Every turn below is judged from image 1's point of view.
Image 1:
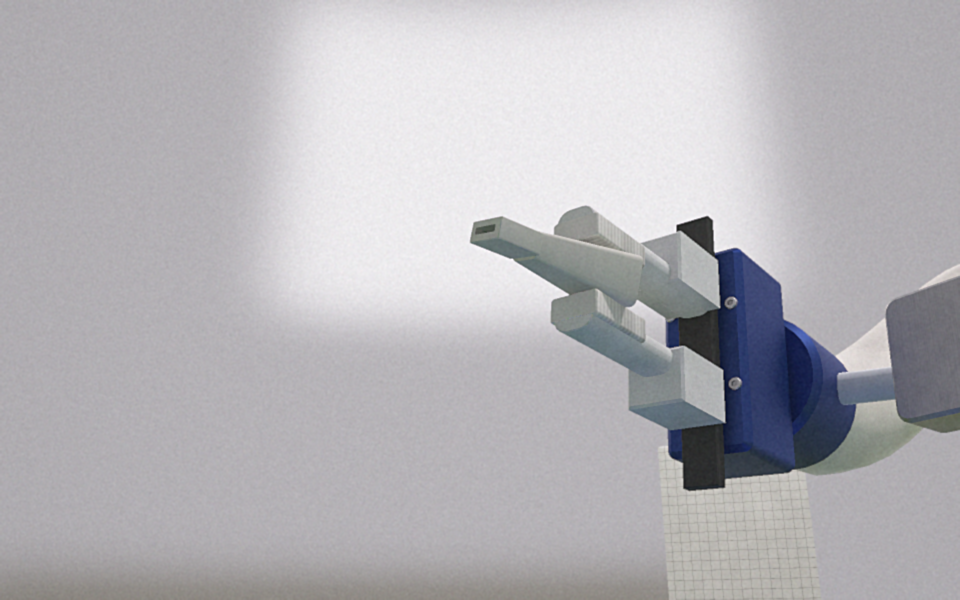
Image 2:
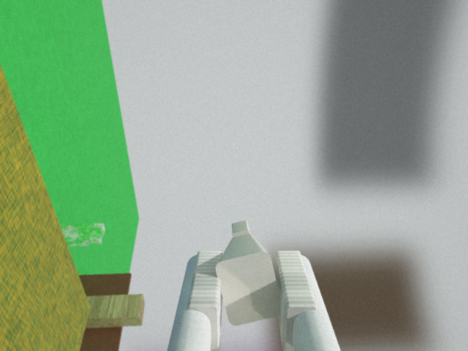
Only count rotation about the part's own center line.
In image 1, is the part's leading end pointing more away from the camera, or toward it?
toward

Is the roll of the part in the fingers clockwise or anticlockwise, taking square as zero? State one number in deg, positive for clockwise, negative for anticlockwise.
+14
